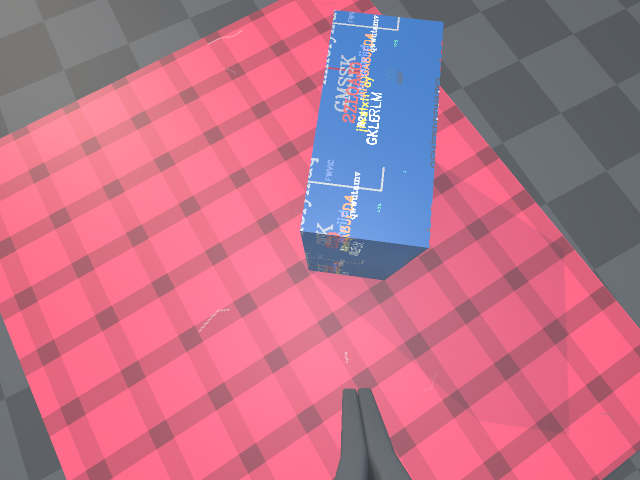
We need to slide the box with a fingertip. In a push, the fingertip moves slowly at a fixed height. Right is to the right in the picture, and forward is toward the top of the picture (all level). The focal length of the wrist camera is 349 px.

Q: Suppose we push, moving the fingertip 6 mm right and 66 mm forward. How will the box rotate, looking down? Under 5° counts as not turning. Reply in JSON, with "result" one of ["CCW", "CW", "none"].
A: {"result": "none"}

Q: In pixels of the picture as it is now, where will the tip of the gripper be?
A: (369, 196)

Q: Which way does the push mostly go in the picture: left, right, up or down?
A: up

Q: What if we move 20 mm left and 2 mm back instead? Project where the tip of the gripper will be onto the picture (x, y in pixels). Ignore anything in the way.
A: (287, 420)

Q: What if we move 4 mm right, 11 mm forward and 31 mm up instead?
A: (388, 389)

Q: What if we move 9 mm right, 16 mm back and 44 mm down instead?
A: (370, 429)

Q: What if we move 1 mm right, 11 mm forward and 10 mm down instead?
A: (356, 365)
